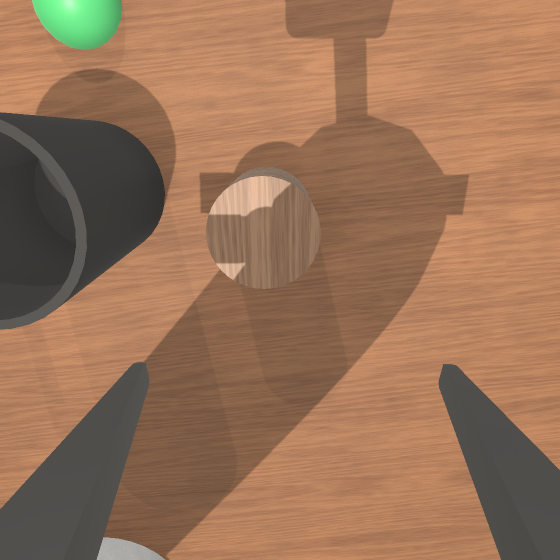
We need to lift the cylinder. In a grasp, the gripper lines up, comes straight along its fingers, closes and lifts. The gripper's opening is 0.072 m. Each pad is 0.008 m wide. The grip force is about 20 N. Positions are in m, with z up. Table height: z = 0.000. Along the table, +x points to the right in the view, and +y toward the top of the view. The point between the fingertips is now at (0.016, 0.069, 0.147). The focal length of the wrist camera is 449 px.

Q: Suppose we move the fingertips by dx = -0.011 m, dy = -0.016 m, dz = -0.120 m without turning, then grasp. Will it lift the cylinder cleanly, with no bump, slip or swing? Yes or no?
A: No
